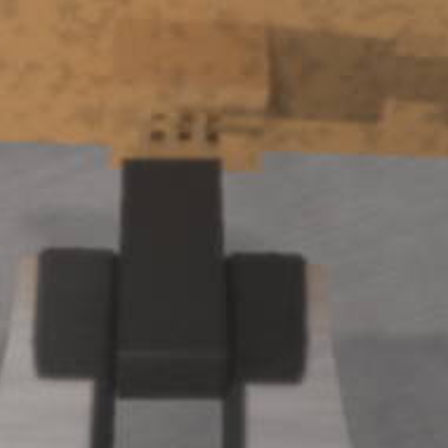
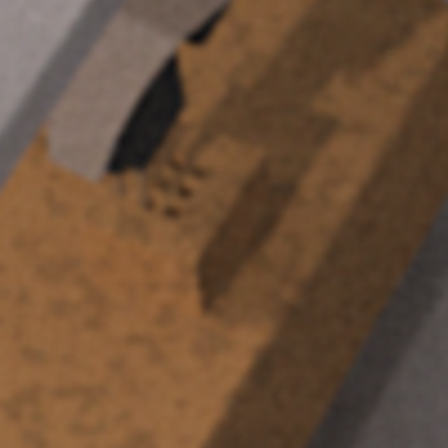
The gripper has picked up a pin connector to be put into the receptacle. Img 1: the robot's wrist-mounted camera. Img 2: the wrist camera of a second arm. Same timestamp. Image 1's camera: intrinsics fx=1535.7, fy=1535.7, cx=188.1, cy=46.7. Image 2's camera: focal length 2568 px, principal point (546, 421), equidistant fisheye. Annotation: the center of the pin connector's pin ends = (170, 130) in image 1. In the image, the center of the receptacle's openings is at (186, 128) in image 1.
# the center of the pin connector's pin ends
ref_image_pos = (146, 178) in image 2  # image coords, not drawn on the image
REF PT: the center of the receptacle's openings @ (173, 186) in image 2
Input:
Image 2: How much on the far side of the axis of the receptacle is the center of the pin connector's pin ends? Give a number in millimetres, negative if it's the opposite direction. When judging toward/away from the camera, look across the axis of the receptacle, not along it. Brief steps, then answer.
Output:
Image 2: tip at (146, 178), receptacle at (173, 186)
Image 1: tip at (170, 130), receptacle at (186, 128)
Let g be the gap along the axis, d the offset away from image 2's camera, and s the offset to the right in image 2
s ≈ -2.4 mm
In image 2 it looks 1.1 mm out along the axis: 0.64 g + 0.77 d + 0.01 s = 1.1
In image 1 it looks 0.2 mm out along the axis: 0.75 g - 0.35 d + 0.57 s = 0.2
Solving: g = 2.0 mm, d = -0.2 mm
Final answer: -0.2
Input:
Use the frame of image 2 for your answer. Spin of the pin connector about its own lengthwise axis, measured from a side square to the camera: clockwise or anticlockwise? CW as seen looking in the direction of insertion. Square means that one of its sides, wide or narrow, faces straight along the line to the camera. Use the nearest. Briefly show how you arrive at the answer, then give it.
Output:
Across its tip, its midline runs from (130, 173) to (162, 182)
Square to the camera, that would run from (128, 182) to (163, 174)
So it's rolled about 36° clockwise
Final answer: Clockwise
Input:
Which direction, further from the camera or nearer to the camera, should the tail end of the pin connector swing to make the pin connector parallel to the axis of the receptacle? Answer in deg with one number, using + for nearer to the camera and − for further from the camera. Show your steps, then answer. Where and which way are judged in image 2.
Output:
If it were straight, the pin connector would be seen about 40° from end-on
It's seen about 42° from end-on
Its tail end leans 42 - 40 = 2° further from the camera, so its tip points nearer to the camera
Final answer: +2
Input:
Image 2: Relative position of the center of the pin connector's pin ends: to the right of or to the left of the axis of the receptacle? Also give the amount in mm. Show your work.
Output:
Tip at (146, 178), receptacle at (173, 186)
Gap along the axis ≈ 2.0 mm
Pushed straight in, it lands at (148, 191)
Its miss has a component of 26.2 px to the left
Scale that way ≈ 10.9 px/mm
Offset = 26.2 / 10.9 = 2.4 mm
Final answer: 2.4 mm left
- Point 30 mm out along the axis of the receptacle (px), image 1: (184, 410)
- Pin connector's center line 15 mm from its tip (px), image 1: (171, 256)
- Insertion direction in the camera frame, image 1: [0.01, -0.71, 0.71]
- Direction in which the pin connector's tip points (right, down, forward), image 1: [-0.01, -0.67, 0.75]
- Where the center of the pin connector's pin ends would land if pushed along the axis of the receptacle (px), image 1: (171, 114)
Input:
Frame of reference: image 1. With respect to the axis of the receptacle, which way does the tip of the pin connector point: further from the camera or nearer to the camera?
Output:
Further
